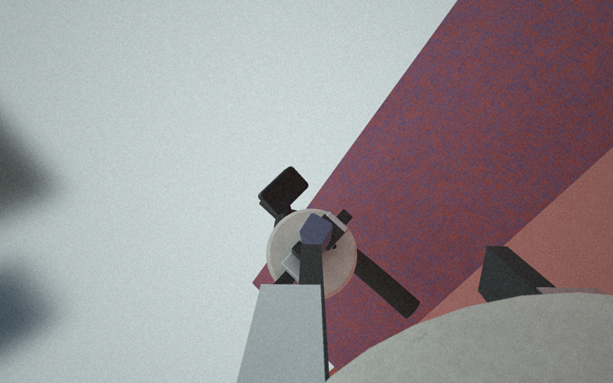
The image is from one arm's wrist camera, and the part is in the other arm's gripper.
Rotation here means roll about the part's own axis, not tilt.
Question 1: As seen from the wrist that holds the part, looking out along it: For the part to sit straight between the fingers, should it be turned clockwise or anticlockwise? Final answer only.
Anticlockwise
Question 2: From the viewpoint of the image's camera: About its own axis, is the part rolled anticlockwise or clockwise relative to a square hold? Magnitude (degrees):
Anticlockwise, 11 degrees
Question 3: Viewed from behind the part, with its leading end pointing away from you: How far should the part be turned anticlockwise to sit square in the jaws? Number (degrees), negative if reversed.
11
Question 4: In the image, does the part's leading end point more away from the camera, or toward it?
Toward
